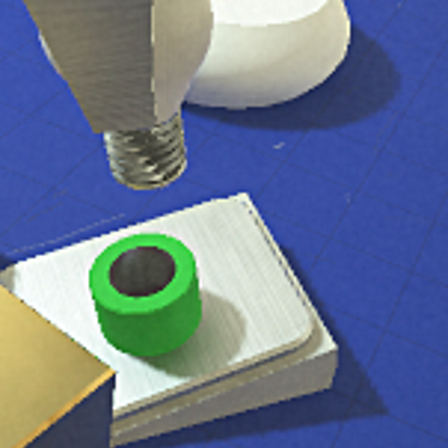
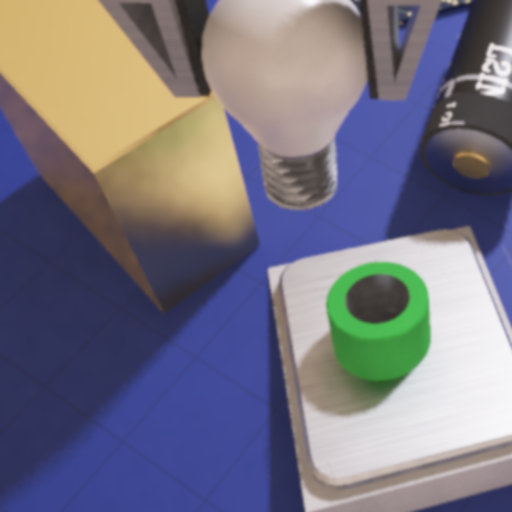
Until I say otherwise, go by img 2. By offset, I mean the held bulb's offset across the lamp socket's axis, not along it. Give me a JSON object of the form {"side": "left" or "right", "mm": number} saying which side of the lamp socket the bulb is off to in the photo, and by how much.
{"side": "left", "mm": 10}
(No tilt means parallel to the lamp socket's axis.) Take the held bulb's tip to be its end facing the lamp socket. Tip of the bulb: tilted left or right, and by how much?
Left by 3°
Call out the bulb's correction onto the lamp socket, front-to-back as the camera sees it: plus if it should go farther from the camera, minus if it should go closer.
+3 mm
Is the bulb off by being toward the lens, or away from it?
Toward the lens, 3 mm.
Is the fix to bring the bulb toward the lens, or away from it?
Away from the lens, 3 mm.
